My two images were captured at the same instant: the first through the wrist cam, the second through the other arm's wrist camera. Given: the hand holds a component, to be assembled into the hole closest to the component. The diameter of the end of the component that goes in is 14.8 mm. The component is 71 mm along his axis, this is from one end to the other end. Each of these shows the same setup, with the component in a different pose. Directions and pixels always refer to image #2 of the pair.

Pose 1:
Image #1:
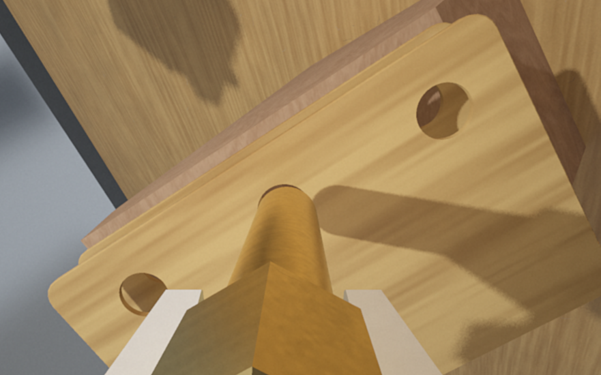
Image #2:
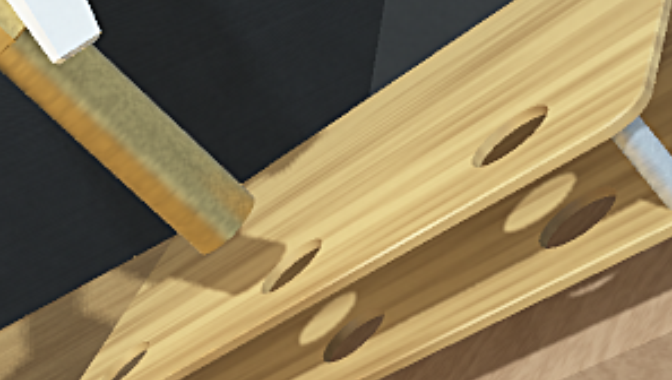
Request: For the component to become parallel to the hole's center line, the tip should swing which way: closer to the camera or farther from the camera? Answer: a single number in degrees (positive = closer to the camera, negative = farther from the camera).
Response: 5.3
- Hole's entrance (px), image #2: (291, 265)

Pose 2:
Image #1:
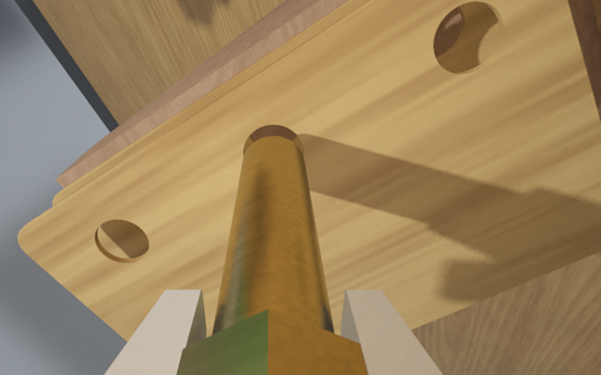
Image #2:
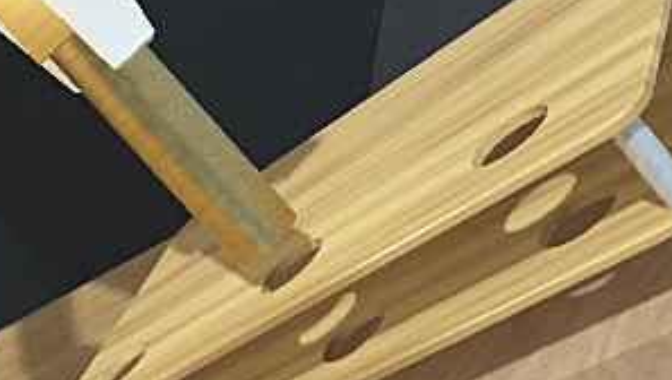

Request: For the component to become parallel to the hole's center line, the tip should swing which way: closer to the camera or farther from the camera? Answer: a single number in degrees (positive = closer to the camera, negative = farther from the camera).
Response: 0.0
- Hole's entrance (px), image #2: (291, 265)
